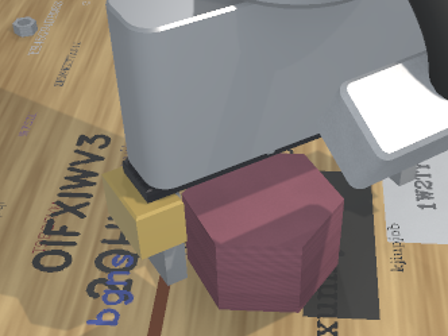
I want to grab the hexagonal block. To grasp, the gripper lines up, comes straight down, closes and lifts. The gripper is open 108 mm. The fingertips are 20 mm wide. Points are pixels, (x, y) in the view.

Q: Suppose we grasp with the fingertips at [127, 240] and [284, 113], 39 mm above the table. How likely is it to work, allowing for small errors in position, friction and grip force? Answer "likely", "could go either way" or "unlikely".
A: could go either way
